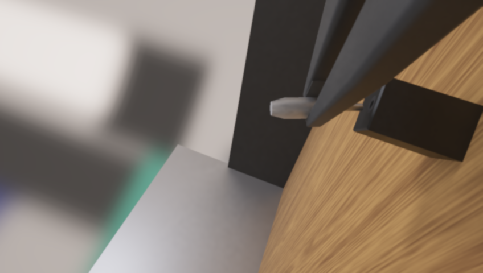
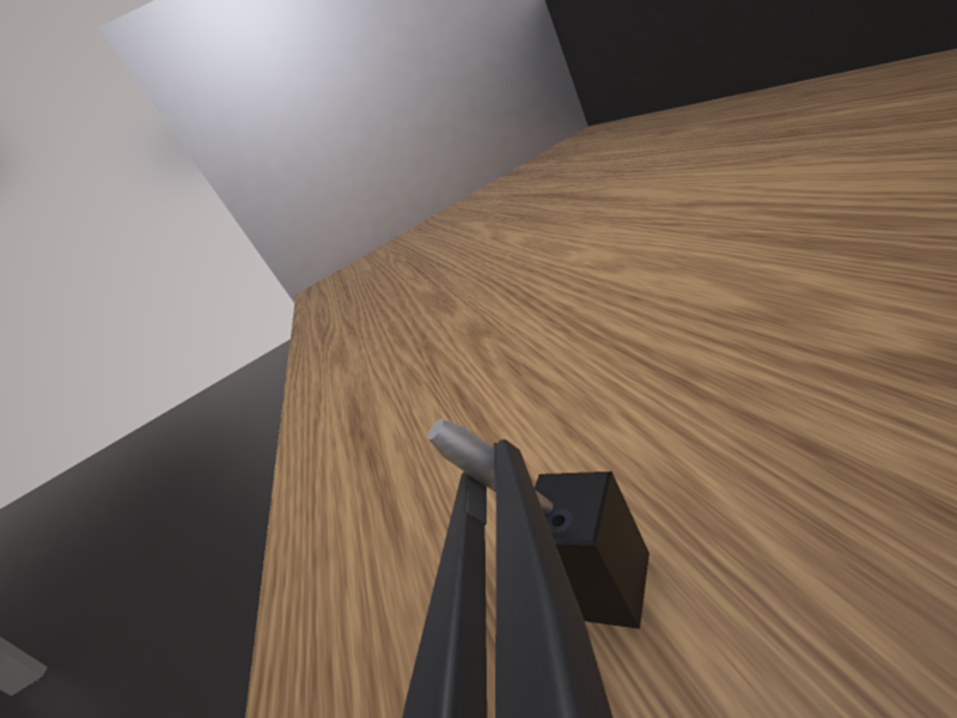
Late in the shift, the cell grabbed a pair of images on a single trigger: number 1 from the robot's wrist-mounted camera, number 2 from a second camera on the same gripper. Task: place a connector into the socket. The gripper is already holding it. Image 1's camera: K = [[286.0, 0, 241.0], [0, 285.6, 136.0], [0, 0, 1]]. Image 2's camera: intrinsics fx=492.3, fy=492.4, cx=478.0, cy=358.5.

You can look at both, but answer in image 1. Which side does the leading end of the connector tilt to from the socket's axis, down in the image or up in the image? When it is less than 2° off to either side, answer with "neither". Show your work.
Leading end at (362, 107)
30 mm back along its center line: (304, 108)
If it were straight, that would be at (306, 88)
The difference has a component of 18.5 px down in the image
At about 1.96 px/mm, that's 18.5 / 1.96 = 9.4 mm
Its tail end leans asin(9.4 / 30) = 18° that way, so its leading end points up in the image
So: up
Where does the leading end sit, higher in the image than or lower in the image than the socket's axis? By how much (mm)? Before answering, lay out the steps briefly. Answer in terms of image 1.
Leading end at (362, 107), socket at (371, 104)
Gap along the axis ≈ 3.2 mm
Pushed straight in, it lands at (368, 109)
Its miss has a component of 5.5 px down in the image
Scale that way ≈ 2.03 px/mm
Offset = 5.5 / 2.03 = 2.7 mm
So: lower, 2.7 mm
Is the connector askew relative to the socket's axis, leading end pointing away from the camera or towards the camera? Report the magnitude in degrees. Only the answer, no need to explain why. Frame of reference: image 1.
away, 13°
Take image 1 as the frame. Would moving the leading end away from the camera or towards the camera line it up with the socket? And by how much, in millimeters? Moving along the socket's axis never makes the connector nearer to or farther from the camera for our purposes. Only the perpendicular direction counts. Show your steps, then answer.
Image 1: leading end at (362, 107), socket at (371, 104)
Image 2: leading end at (549, 508), socket at (558, 520)
Let g be the gap along the axis, d the offset away from image 1's camera, and s the offset downward in image 1
s ≈ 2.7 mm
In image 1 it looks 3.5 mm out along the axis: 0.97 g + 0.23 d = 3.5
In image 2 it looks -0.4 mm across the axis (right is positive): 0.76 d - 0.65 s = -0.4
Solving: g = 3.2 mm, d = 1.8 mm
So: towards, 1.8 mm
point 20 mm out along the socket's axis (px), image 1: (333, 91)
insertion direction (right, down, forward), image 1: [0.93, 0.34, -0.13]
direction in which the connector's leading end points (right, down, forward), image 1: [1.00, -0.02, 0.02]
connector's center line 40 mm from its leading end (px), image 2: (454, 441)
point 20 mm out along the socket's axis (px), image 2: (533, 477)
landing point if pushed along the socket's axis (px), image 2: (553, 514)
